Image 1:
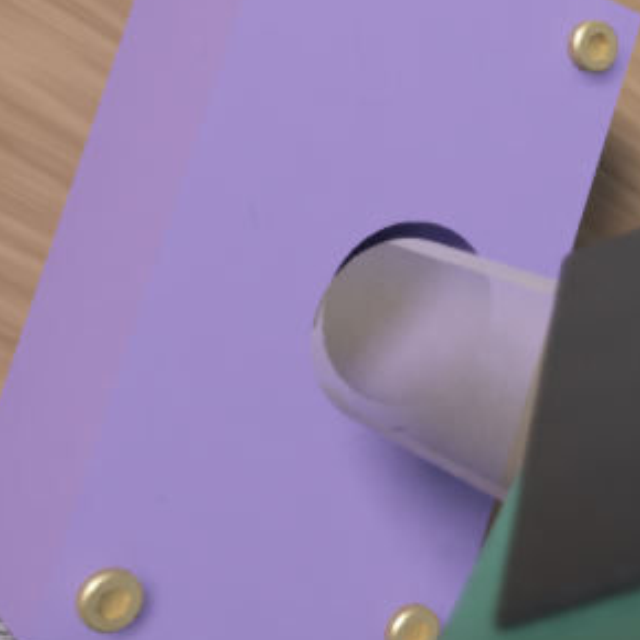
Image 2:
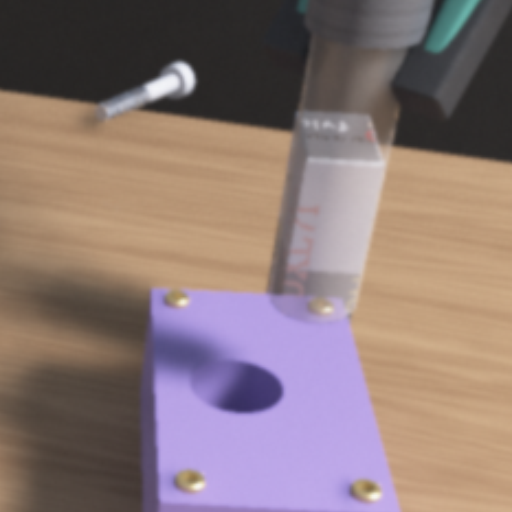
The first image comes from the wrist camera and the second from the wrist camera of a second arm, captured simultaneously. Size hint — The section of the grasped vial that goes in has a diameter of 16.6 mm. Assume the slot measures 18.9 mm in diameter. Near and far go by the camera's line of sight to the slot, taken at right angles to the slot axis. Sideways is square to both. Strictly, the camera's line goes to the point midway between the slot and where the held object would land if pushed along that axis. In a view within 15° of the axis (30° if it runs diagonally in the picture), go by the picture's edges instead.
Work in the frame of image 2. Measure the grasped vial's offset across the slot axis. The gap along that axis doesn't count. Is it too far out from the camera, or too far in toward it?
Too far out from the camera, 2.9 mm.

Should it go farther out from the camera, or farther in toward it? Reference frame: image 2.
Farther in toward the camera, 2.9 mm.

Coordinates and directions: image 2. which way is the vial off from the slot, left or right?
right

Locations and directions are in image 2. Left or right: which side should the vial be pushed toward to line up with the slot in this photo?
left
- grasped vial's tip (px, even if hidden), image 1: (396, 331)
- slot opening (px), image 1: (410, 313)
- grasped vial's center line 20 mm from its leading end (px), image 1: (517, 382)
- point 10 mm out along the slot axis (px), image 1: (458, 332)
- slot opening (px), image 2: (236, 386)
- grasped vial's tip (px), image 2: (311, 304)
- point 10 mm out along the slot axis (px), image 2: (243, 344)
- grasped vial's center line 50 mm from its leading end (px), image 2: (360, 47)
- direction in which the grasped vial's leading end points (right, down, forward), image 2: [-0.03, 0.78, 0.62]
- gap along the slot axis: 19.6 mm
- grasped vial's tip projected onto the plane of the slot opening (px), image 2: (294, 387)
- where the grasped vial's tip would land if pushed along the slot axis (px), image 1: (302, 293)
